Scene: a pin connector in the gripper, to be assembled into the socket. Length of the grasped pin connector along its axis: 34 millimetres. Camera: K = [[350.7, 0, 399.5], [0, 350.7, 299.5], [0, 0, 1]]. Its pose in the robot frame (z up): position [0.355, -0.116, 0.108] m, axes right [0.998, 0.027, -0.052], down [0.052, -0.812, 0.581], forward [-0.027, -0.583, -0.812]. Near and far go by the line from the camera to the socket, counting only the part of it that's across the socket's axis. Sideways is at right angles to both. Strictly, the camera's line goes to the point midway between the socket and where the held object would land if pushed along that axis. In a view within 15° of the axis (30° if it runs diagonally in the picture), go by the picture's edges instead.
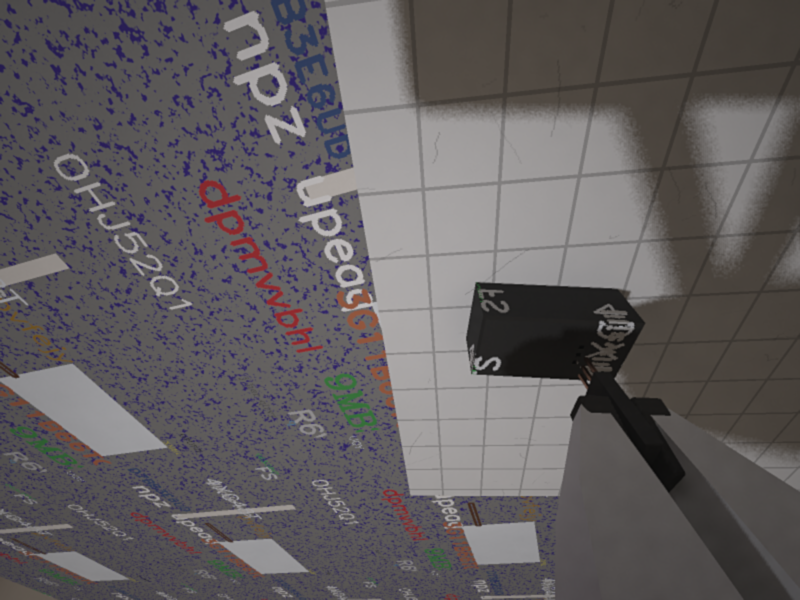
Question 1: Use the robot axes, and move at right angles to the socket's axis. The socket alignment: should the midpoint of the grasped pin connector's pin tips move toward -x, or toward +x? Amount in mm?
-x, 0.1 mm
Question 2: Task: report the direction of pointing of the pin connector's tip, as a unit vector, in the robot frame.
[-0.06, -0.09, -0.99]
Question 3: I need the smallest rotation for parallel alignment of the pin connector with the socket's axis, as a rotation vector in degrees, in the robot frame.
[5, -3, 0]
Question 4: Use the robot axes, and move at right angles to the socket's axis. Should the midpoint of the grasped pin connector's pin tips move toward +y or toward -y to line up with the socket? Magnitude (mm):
+y, 0.8 mm
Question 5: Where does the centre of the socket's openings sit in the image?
(578, 355)
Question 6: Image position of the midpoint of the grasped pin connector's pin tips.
(582, 366)
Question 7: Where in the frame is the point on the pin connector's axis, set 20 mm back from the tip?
(615, 415)
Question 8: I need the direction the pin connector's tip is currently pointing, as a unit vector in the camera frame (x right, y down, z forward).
[-0.01, -0.51, 0.86]
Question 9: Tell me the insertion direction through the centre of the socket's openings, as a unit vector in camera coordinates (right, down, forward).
[0.05, -0.58, 0.81]
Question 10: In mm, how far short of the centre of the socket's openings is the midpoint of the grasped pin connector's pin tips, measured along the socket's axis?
4.4 mm
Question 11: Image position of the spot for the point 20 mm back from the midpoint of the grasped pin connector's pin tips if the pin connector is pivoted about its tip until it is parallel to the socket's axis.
(609, 419)
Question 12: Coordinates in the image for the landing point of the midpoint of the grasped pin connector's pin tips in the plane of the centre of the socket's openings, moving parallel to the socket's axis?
(577, 356)
